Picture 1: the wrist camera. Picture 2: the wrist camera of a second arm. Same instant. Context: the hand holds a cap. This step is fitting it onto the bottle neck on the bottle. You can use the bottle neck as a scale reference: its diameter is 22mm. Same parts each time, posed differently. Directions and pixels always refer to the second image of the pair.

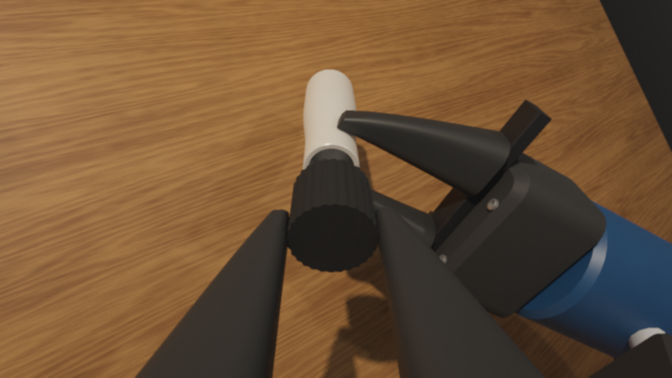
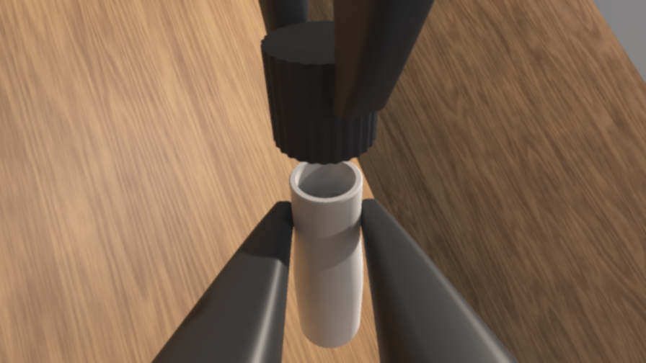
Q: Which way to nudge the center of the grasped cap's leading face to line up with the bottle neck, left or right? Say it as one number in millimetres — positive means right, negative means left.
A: 0.0
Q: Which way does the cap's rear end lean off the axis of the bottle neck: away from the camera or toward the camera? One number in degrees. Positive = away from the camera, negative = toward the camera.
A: 0
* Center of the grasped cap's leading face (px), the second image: (324, 133)
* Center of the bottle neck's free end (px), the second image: (325, 177)
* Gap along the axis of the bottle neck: 15.6 mm

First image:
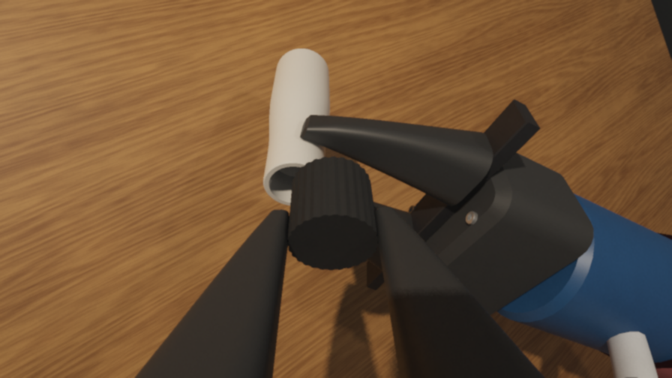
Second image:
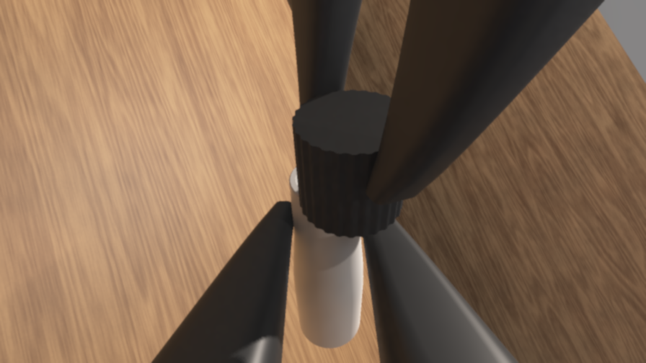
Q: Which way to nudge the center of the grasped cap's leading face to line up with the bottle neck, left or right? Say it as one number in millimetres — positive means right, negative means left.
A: -7.0
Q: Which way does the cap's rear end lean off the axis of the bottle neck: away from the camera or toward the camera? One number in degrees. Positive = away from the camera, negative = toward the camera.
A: 0
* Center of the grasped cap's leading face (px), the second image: (350, 198)
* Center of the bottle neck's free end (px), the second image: (325, 177)
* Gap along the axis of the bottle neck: 2.0 mm

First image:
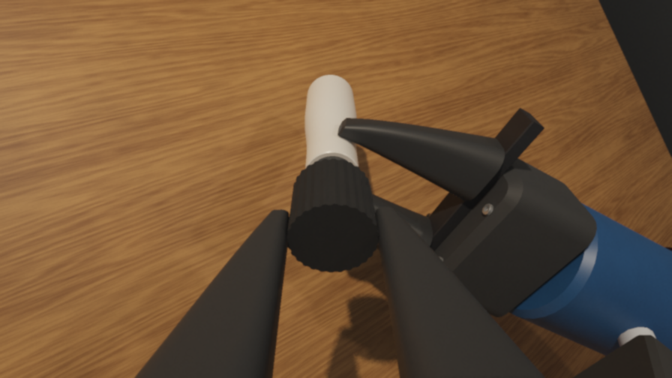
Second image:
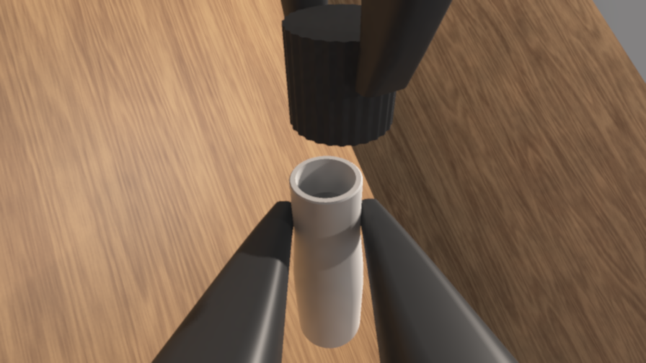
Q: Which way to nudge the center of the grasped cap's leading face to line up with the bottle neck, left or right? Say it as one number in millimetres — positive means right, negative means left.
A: -4.4
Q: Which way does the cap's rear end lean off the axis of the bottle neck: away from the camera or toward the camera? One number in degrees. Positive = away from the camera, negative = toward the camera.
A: 0
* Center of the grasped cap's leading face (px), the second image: (340, 117)
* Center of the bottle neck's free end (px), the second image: (325, 177)
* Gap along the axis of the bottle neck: 18.7 mm

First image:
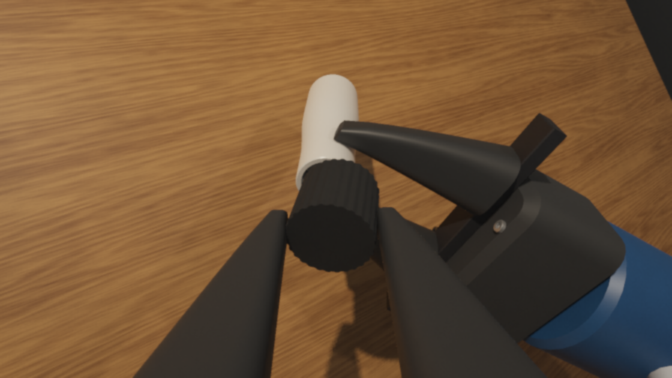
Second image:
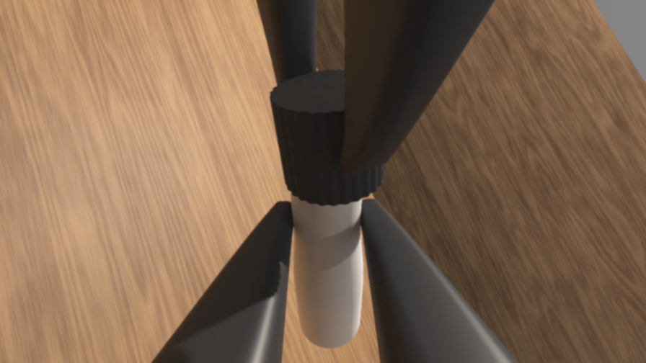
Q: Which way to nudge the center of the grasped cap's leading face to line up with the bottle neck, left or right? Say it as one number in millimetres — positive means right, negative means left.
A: -2.4
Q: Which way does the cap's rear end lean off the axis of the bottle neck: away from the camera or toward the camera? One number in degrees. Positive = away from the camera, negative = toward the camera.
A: 6
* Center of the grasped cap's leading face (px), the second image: (334, 174)
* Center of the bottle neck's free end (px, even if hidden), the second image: (325, 177)
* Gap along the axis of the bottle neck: 5.1 mm
